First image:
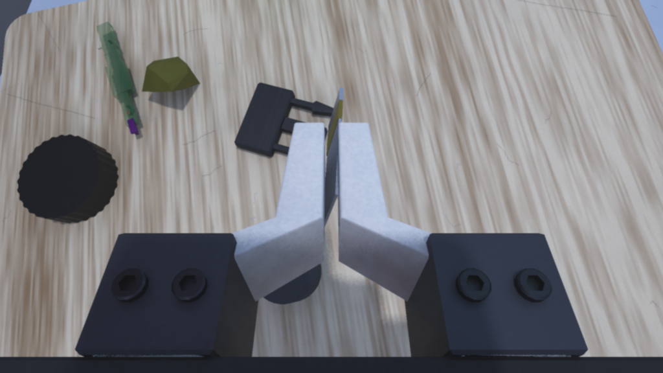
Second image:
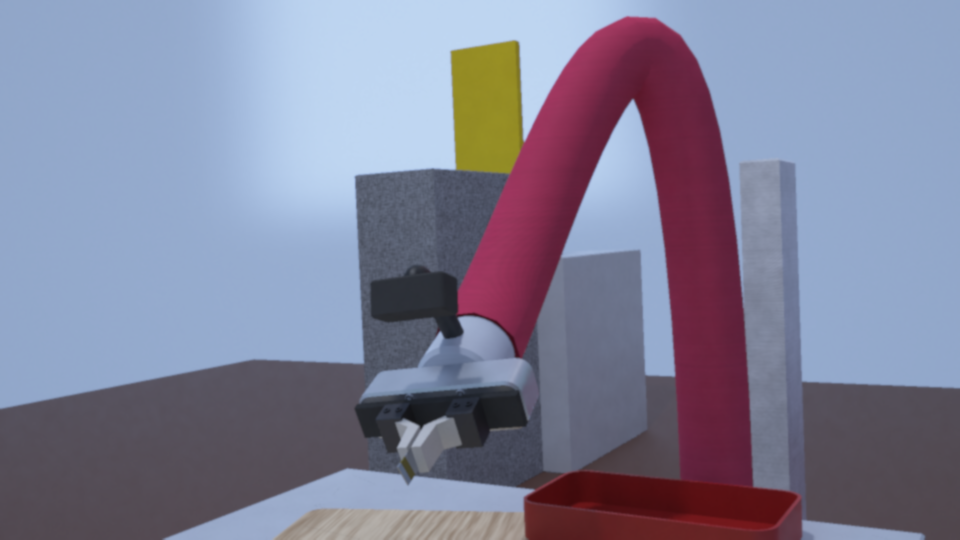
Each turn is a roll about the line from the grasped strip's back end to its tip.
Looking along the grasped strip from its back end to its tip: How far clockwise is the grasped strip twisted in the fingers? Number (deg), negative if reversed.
12
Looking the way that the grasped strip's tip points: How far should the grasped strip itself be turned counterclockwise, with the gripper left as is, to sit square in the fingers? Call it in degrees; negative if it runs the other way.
12
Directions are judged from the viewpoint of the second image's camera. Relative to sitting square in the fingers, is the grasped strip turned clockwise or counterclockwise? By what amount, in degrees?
counterclockwise, 12 degrees
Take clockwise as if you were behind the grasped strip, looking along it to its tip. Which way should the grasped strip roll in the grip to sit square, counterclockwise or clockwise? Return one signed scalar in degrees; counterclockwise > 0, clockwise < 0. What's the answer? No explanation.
12
